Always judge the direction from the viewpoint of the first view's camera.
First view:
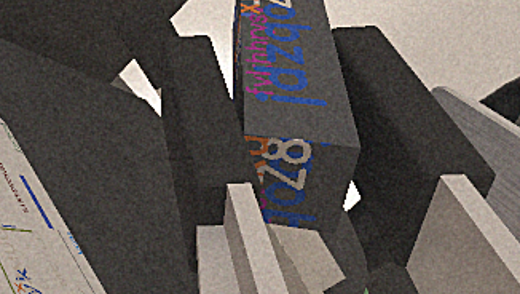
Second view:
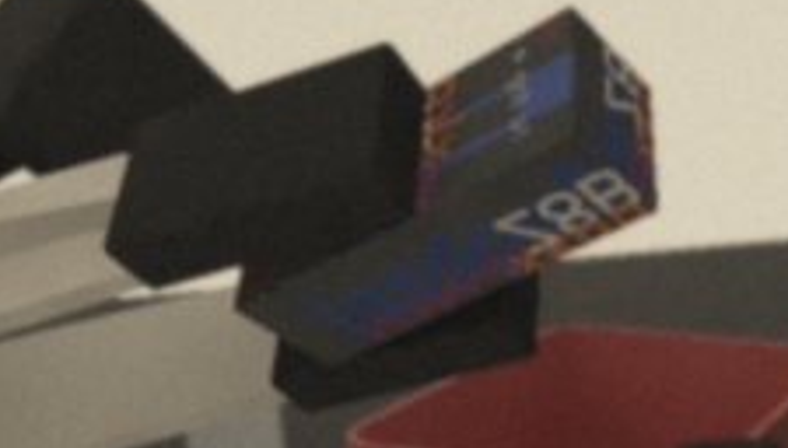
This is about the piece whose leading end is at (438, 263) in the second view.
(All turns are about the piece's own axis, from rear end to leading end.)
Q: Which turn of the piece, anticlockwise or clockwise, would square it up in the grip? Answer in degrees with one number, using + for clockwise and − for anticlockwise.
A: -13
